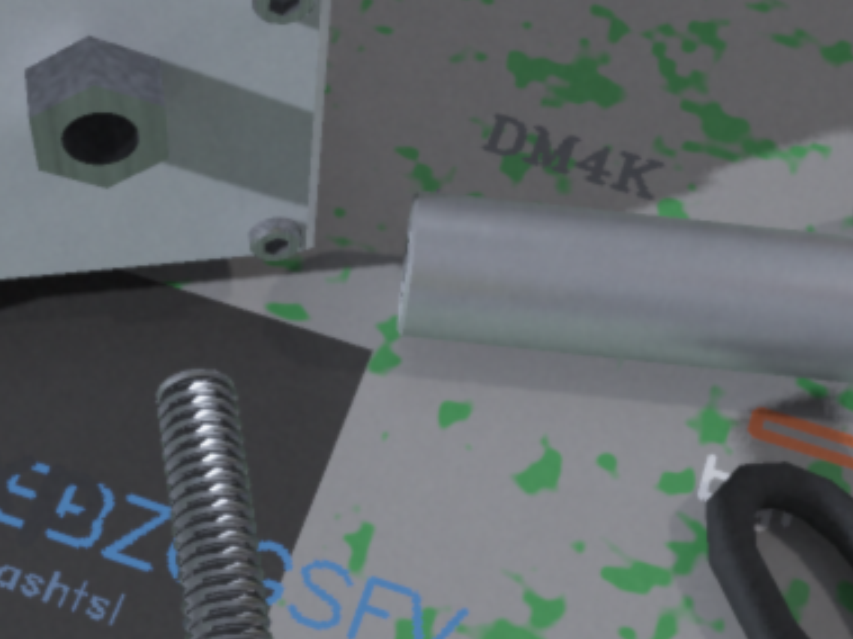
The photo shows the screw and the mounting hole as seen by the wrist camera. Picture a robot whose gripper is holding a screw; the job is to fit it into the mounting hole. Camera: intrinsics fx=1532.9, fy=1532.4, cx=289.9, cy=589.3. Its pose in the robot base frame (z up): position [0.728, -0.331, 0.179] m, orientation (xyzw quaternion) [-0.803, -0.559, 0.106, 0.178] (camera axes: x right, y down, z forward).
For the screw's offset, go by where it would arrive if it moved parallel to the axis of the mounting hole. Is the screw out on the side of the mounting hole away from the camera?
No
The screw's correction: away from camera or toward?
Away from the camera.
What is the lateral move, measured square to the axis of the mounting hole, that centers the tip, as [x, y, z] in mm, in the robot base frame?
[-1.5, -6.5, -4.9]
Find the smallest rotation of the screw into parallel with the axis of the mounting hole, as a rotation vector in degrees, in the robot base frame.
[1, 4, 0]
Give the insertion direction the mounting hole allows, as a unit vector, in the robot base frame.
[-0.97, 0.22, 0.00]
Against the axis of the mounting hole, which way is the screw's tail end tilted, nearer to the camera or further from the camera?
Nearer
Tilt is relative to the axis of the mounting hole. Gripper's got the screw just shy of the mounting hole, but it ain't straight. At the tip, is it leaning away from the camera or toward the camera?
Away
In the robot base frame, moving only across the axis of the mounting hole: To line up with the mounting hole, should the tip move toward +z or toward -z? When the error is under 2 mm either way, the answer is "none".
-z
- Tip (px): [195, 390]
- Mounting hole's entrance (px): [100, 139]
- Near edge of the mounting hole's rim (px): [96, 112]
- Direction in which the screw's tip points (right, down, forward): [-0.14, -0.88, 0.46]
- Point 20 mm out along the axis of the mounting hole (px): [117, 291]
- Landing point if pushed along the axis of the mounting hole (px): [158, 103]
